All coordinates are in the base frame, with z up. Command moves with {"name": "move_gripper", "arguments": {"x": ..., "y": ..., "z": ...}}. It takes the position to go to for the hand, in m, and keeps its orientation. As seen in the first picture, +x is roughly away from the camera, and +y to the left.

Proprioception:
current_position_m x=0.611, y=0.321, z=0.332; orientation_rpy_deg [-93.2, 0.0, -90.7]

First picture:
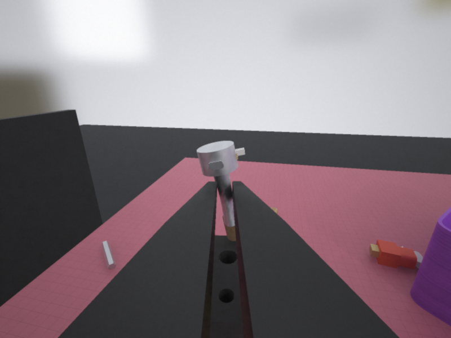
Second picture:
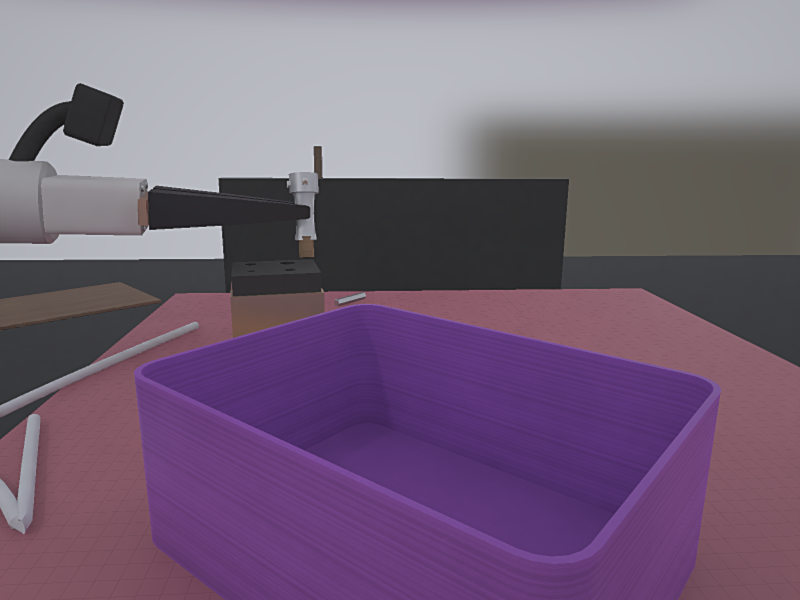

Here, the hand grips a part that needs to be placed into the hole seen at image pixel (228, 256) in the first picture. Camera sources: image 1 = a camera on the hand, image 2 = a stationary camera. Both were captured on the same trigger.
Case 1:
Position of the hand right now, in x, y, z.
x=0.611, y=0.321, z=0.332
